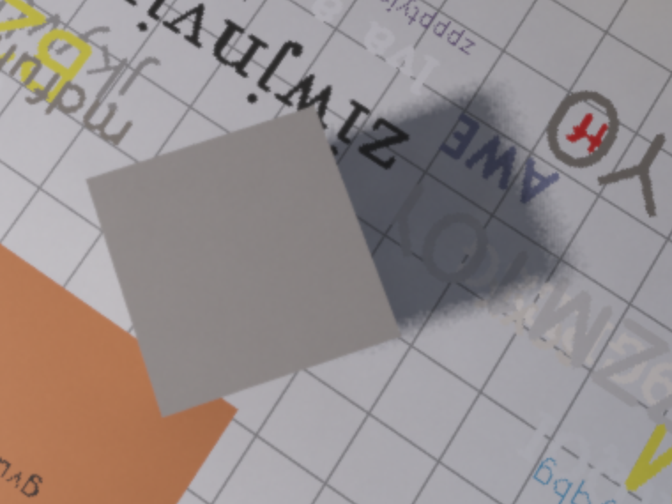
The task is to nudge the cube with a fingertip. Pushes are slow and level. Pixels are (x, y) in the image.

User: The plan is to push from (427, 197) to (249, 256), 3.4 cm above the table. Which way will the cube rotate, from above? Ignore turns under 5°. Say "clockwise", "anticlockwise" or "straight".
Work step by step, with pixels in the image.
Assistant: In the image, it goes mostly left.
The center of mass is at (228, 267).
The push's line passes through the center of mass.
Pushing left, through the center of mass, slides it with almost no turn.
Answer: straight
